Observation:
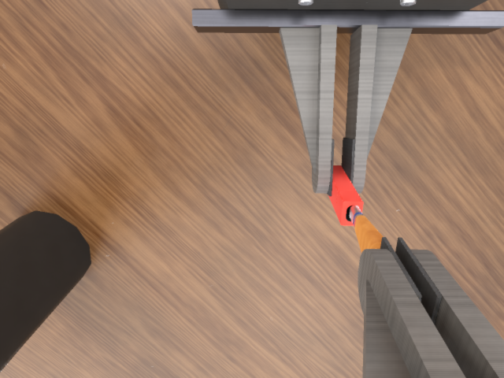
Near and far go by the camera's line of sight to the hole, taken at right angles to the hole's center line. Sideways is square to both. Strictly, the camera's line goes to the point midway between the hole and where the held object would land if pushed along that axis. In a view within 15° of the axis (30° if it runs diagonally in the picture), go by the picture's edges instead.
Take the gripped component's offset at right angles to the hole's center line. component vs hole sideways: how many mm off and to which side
0.9 mm, right
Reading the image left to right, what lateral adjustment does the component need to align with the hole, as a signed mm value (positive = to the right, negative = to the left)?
-0.9 mm
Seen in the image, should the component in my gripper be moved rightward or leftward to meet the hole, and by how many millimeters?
Leftward, 0.9 mm
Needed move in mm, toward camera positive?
-1.3 mm
